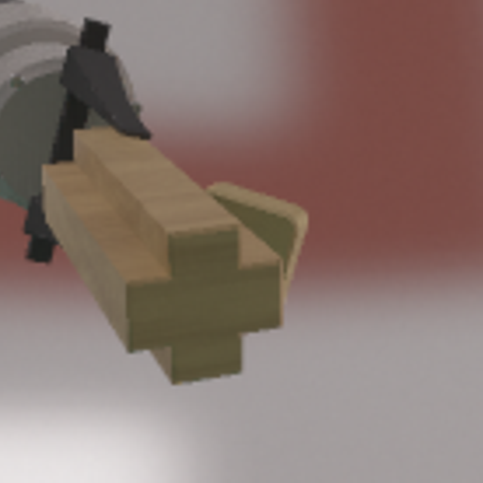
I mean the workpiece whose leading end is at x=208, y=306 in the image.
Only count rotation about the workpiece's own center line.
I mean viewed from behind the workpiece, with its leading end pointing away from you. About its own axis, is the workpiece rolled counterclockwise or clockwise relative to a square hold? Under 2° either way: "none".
Clockwise
